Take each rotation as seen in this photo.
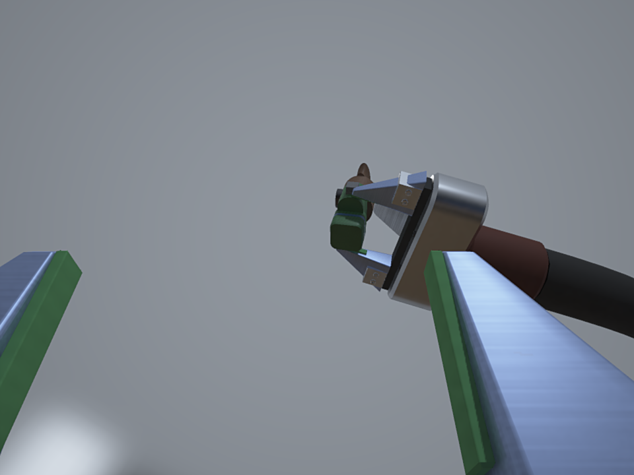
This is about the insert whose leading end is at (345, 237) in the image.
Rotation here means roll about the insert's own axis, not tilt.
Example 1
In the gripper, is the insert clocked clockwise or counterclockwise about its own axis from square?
counterclockwise
